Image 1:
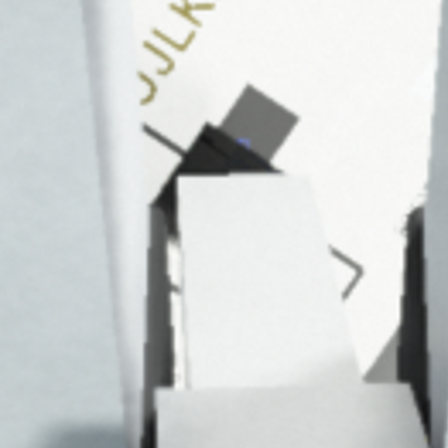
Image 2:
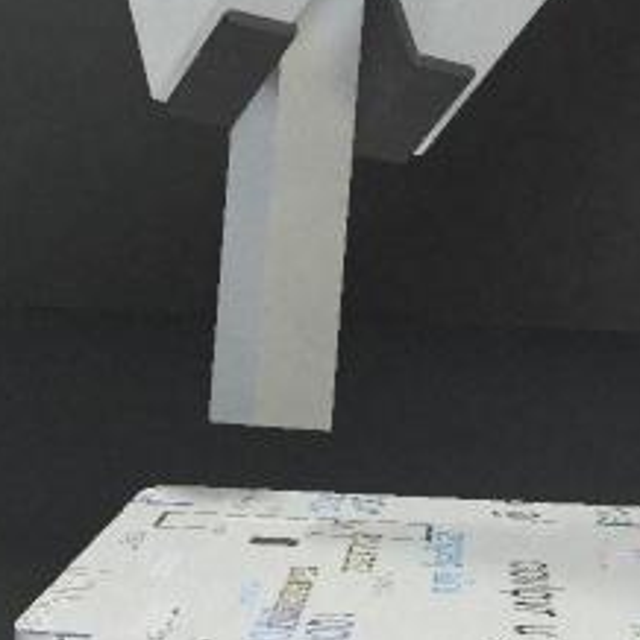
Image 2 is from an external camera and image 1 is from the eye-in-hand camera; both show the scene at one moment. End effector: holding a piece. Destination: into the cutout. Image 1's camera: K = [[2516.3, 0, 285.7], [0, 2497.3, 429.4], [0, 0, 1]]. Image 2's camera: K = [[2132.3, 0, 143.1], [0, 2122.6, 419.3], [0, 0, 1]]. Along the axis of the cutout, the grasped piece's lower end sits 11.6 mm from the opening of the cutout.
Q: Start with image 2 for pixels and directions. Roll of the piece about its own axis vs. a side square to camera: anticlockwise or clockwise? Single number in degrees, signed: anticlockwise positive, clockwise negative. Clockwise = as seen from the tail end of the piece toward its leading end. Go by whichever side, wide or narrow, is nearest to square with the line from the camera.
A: 30
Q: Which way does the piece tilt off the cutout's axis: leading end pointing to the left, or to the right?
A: Left
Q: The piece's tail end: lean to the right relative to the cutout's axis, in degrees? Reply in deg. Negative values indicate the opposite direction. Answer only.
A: 3
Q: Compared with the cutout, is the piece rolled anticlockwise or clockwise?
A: Anticlockwise
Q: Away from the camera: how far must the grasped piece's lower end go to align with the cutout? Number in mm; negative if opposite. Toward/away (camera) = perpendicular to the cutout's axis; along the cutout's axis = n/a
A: -0.1
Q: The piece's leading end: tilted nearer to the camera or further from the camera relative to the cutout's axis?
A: Nearer
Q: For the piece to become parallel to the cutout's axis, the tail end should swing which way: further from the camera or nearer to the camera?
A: Nearer
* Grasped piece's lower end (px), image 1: (244, 238)
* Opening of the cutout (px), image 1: (223, 210)
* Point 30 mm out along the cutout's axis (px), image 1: (284, 289)
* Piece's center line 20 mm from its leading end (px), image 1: (256, 321)
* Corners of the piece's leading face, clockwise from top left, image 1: (177, 176), (310, 173), (310, 299), (180, 302)
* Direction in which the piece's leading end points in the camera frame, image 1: [-0.06, -0.35, 0.93]
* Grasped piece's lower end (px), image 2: (269, 426)
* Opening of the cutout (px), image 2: (266, 528)
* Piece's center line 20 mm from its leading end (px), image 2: (283, 246)
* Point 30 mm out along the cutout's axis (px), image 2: (274, 260)
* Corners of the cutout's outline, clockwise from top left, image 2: (226, 518), (315, 522), (308, 539), (215, 534)
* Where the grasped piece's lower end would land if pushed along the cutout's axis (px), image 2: (266, 528)
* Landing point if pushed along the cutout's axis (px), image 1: (223, 211)
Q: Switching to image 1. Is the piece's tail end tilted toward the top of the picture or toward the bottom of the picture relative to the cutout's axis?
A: Down
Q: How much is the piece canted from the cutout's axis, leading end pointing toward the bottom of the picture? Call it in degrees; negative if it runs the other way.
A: -5
